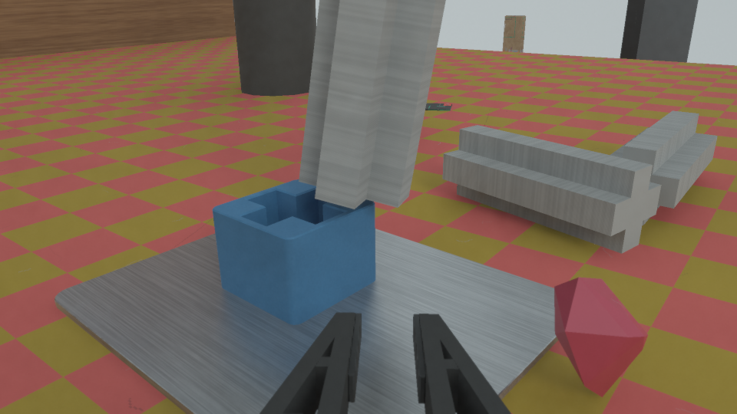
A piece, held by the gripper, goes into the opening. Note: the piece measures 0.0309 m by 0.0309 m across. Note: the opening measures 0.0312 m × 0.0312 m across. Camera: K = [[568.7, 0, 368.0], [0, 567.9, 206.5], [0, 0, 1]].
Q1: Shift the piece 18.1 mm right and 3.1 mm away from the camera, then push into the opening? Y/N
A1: No. That move goes the wrong way. Swing the piece's top 9° left, pivoting on its tip. Roll it 22° clockwise, as seen from its top. Move the piece 18.1 mm left and 3.1 mm away from the camera. Then slide it straight in.
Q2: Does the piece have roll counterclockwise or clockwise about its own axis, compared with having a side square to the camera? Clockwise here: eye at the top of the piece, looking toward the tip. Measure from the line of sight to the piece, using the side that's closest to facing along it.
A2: clockwise
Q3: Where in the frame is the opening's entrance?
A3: (294, 204)
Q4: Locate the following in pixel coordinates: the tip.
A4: (354, 188)
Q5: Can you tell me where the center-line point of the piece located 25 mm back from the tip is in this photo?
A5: (366, 106)
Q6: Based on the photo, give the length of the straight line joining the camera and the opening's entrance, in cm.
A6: 17.4 cm
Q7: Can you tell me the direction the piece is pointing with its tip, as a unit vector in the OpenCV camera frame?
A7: [-0.15, 0.92, 0.35]
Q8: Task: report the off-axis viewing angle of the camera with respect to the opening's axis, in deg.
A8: 69
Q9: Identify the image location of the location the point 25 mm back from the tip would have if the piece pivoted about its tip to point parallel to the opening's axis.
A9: (352, 105)
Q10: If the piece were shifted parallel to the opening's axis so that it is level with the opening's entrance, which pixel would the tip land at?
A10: (354, 205)
